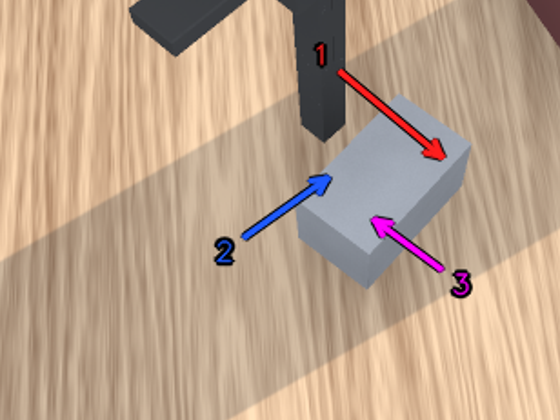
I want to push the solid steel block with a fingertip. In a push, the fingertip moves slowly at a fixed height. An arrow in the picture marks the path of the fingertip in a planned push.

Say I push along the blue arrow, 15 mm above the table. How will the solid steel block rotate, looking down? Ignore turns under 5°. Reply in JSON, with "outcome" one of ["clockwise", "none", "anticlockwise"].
{"outcome": "none"}
